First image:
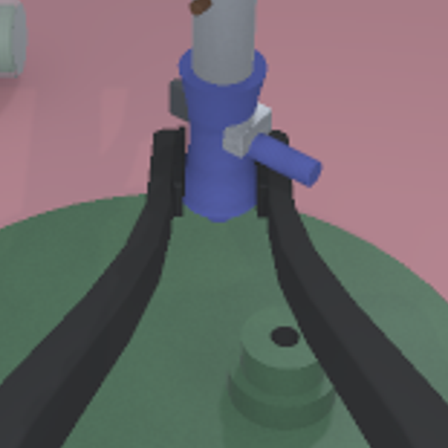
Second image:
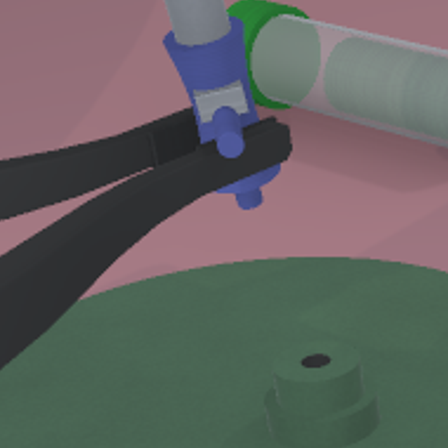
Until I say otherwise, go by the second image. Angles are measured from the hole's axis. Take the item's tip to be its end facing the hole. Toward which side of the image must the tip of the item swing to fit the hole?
Left
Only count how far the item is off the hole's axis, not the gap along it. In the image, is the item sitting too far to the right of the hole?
No
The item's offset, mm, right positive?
-6.2 mm
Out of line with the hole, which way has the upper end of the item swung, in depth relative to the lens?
Toward the lens
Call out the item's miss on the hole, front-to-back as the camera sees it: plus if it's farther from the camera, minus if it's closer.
+8.8 mm
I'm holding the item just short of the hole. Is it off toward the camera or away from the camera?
It's off away from the camera.
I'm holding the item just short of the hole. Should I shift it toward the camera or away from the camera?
I should shift it toward the camera.
